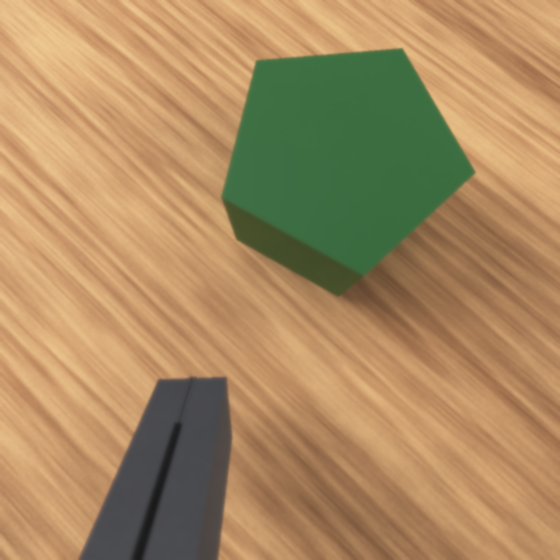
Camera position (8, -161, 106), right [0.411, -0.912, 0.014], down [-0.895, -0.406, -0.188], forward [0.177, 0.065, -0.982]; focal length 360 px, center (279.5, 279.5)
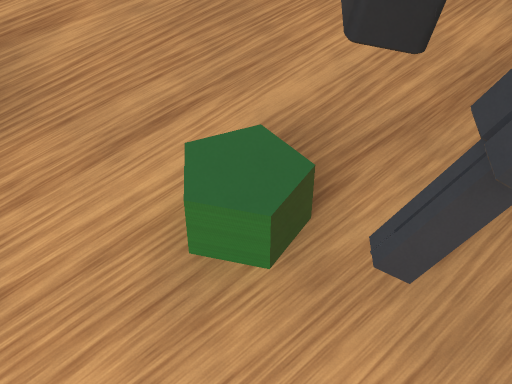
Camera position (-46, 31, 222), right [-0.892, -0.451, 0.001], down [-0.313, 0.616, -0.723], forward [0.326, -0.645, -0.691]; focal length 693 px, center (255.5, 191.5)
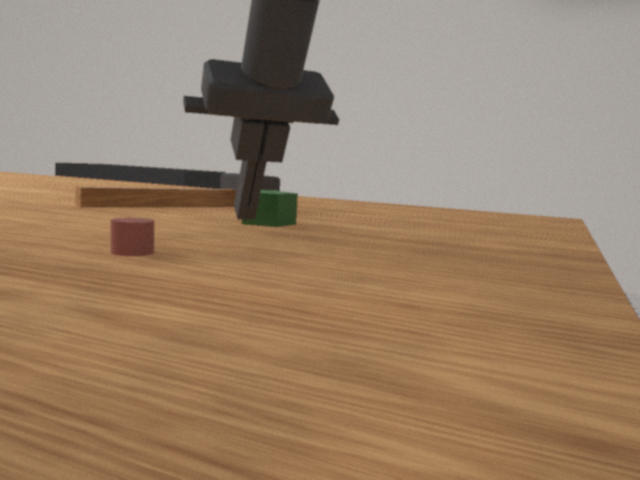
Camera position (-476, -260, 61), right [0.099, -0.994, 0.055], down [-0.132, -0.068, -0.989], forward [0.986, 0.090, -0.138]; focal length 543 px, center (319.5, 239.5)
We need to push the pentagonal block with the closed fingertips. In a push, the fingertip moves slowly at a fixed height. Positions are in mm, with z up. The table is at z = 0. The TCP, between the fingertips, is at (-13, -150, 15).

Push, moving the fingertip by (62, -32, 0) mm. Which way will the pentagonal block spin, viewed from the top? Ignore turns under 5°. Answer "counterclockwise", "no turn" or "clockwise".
counterclockwise
